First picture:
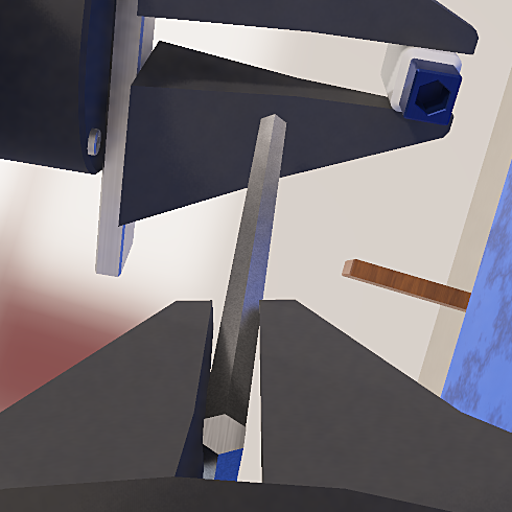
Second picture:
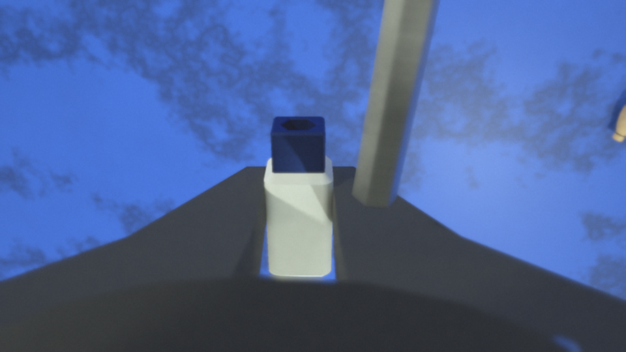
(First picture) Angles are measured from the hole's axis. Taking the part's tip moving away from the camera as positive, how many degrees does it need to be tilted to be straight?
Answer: 5°
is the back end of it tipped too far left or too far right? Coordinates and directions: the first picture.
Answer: left
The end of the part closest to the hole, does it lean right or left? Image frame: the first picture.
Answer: It leans right.
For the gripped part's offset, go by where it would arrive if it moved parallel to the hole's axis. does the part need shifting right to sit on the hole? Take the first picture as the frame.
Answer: yes
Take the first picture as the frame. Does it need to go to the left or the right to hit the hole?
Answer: right
